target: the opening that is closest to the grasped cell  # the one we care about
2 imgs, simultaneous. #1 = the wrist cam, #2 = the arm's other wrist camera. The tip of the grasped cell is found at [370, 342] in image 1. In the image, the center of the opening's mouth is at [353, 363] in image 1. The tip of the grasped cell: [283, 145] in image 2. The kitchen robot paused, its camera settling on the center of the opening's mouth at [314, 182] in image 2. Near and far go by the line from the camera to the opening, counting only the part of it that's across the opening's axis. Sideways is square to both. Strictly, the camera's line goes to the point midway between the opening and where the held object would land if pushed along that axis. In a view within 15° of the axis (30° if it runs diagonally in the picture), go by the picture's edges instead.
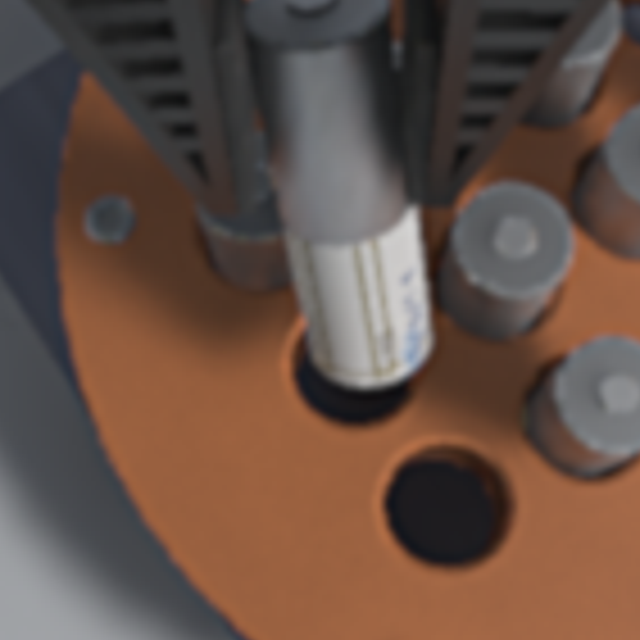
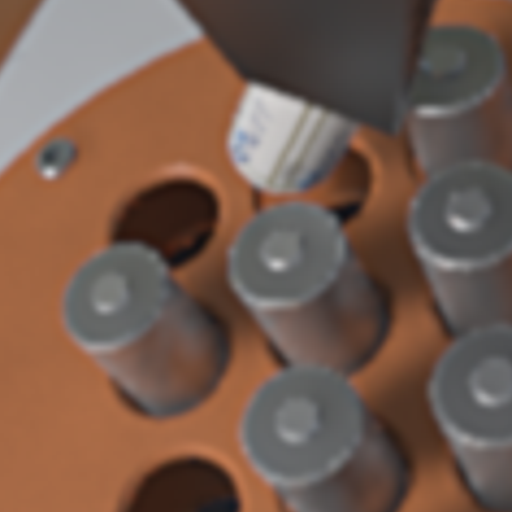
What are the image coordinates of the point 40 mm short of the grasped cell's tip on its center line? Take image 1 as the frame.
[327, 85]
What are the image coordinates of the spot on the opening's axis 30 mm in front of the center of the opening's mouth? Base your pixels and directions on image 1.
[357, 313]
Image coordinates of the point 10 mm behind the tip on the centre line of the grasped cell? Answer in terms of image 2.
[302, 109]
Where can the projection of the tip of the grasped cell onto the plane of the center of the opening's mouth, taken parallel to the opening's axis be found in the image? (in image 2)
[310, 194]
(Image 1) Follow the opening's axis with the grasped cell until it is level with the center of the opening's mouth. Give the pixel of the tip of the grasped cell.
[367, 361]
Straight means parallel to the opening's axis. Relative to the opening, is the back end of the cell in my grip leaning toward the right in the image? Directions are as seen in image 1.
No
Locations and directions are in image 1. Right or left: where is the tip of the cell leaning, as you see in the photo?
right
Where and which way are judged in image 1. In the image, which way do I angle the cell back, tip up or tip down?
Tip up
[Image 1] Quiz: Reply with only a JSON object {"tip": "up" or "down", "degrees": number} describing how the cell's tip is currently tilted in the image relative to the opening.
{"tip": "down", "degrees": 30}
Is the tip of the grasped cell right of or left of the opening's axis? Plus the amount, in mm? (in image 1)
Right, 2 mm
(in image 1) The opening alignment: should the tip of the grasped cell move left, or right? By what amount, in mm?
Left, 2 mm
